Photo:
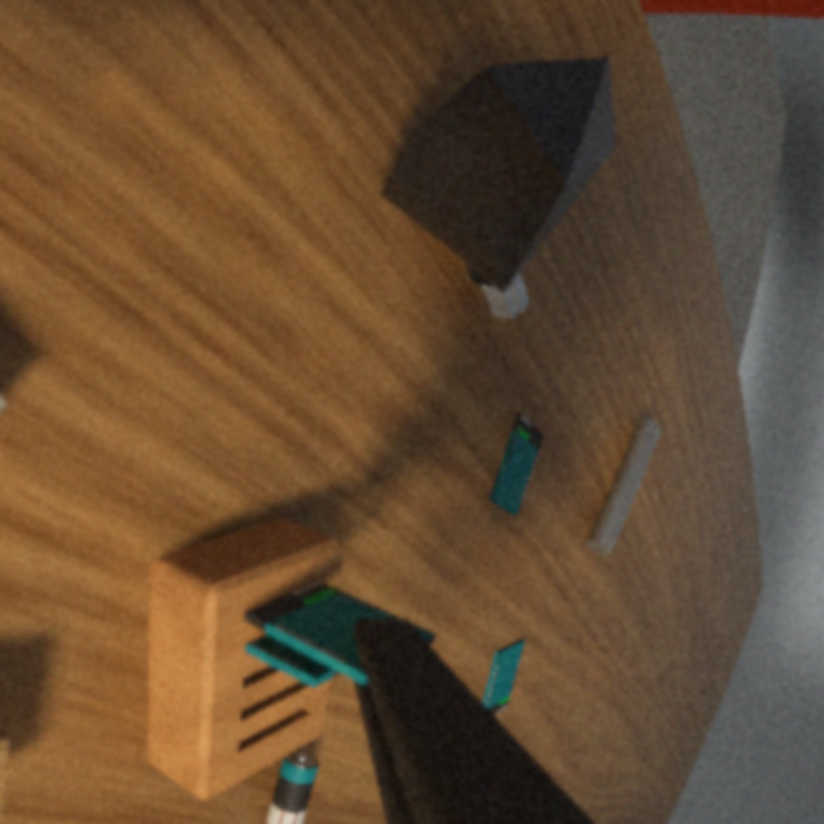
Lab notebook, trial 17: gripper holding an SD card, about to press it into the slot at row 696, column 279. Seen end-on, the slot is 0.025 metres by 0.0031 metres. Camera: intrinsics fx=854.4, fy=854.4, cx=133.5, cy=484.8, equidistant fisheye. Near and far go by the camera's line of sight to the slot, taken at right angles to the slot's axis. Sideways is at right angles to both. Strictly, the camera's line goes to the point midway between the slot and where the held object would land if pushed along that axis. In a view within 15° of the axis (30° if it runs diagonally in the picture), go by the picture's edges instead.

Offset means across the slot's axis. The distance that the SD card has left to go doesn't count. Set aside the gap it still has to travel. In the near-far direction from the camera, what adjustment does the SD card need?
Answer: Move it farther from the camera.
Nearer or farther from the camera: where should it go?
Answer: farther
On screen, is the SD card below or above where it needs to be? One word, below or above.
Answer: above
